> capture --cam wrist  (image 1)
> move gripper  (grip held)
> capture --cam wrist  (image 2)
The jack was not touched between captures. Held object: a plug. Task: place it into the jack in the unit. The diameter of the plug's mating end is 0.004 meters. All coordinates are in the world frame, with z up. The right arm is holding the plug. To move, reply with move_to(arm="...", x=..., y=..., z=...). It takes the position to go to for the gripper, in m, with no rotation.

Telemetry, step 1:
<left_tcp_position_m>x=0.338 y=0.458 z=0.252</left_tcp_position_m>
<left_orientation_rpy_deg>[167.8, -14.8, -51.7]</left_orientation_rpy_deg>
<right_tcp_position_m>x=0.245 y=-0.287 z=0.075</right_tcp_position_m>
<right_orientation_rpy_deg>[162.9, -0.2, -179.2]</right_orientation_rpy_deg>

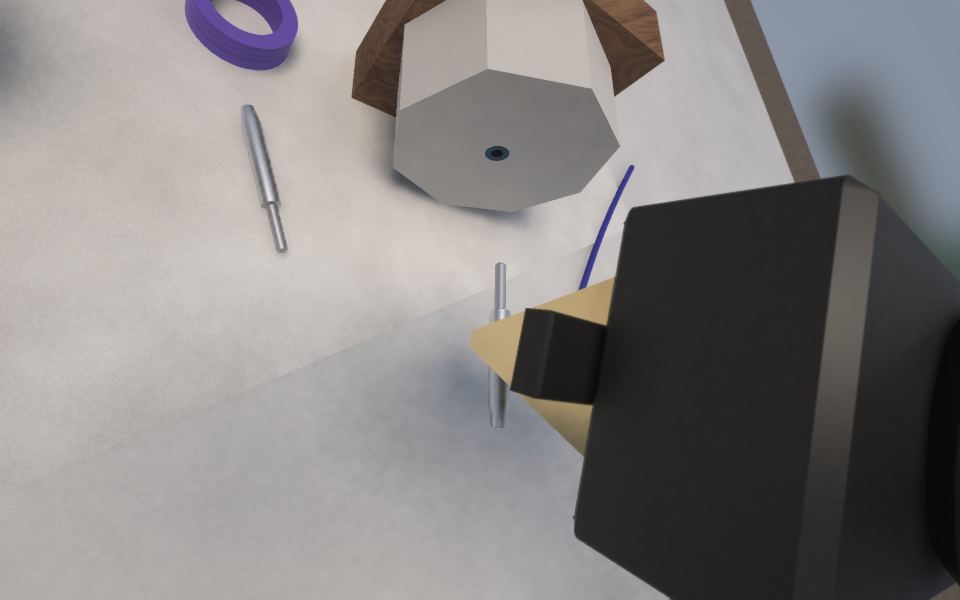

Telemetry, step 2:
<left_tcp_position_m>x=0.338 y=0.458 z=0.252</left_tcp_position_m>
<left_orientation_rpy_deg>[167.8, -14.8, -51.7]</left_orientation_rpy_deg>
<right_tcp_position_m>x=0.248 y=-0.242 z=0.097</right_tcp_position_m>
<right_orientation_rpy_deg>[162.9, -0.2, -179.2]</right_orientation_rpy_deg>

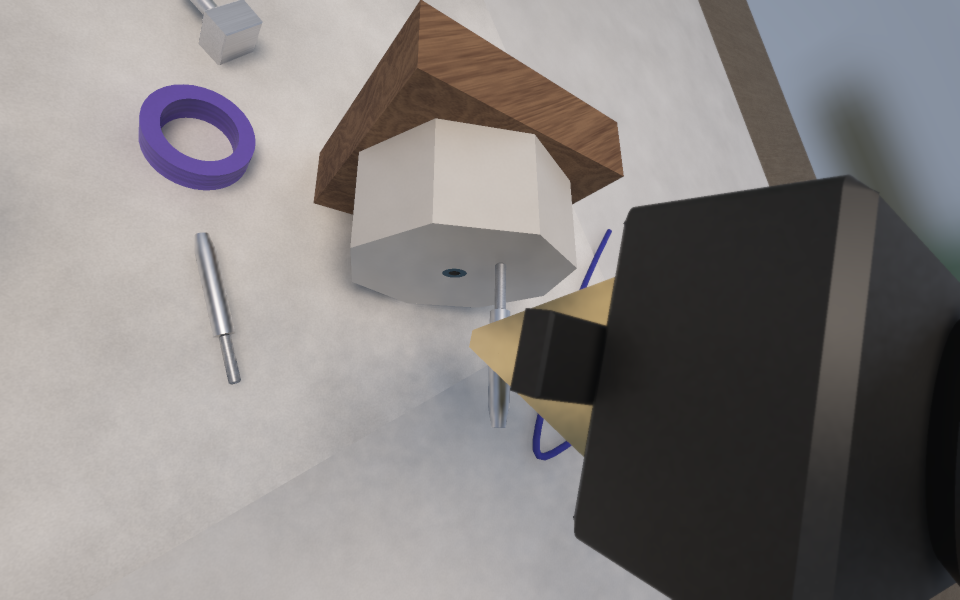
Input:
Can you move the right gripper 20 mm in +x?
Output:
move_to(arm="right", x=0.268, y=-0.242, z=0.097)
